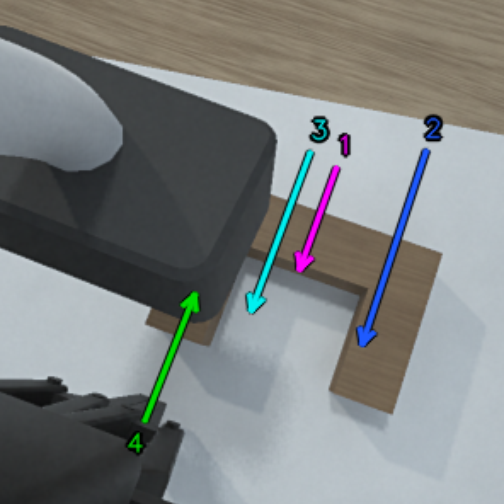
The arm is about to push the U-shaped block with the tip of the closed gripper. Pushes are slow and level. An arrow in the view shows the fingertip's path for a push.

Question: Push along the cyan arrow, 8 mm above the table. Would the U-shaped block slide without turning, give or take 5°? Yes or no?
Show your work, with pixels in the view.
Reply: The push goes from (310, 152) to (251, 310).
In the view, it goes mostly down.
The center of mass is at (300, 278).
The push's line passes left of the center of mass.
Pushing down, left of the center of mass, turns it counterclockwise.
Answer: No
